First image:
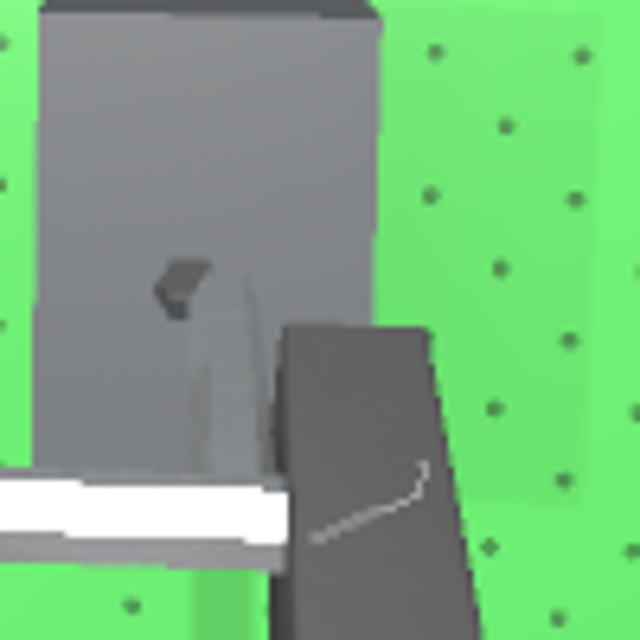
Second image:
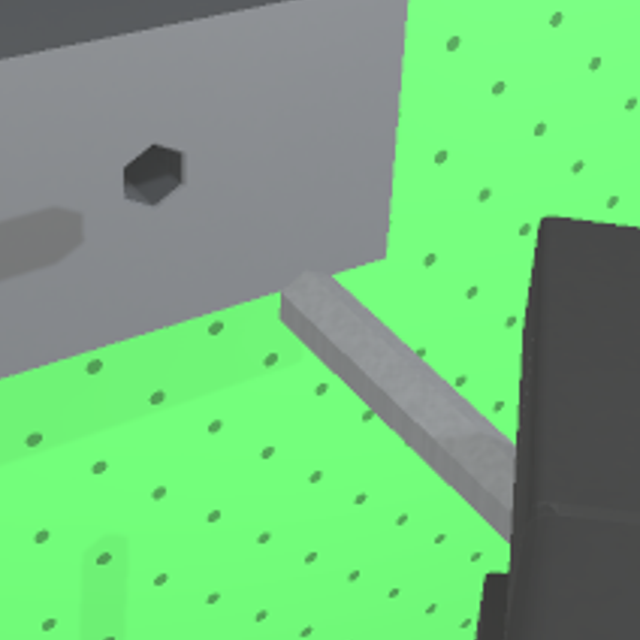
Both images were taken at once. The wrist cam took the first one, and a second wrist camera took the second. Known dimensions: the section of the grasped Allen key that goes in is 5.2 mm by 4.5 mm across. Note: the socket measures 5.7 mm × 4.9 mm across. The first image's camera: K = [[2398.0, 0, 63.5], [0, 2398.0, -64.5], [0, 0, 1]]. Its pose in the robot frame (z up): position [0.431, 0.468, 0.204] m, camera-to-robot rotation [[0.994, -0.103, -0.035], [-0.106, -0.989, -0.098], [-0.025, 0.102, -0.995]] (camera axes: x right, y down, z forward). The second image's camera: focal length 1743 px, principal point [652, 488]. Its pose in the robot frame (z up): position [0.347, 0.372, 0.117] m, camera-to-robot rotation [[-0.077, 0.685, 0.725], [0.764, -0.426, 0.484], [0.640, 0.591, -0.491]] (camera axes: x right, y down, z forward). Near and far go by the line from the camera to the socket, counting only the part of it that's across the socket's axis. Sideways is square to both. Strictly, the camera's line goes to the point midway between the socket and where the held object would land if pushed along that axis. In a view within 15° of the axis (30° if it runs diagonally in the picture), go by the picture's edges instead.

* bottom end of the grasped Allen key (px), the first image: [224, 299]
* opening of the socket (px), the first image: [189, 292]
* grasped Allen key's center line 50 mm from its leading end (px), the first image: [237, 531]
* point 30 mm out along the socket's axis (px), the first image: [201, 400]
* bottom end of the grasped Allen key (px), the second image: [303, 295]
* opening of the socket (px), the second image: [154, 177]
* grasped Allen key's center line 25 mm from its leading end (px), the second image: [503, 484]
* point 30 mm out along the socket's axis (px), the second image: [370, 394]
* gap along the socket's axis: 16.0 mm
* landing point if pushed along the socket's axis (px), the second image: [195, 188]
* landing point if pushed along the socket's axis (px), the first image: [215, 250]
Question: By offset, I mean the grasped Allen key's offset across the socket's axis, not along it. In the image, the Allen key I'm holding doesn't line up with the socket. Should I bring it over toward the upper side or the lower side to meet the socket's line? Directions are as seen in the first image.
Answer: lower
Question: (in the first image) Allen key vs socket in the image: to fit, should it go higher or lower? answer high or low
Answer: low
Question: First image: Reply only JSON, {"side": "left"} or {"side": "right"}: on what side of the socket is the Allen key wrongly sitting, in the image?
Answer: {"side": "right"}
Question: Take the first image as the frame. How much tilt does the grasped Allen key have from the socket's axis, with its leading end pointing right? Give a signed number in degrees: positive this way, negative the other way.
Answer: +2
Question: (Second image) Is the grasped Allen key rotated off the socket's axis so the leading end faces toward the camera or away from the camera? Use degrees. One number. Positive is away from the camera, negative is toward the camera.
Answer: +1
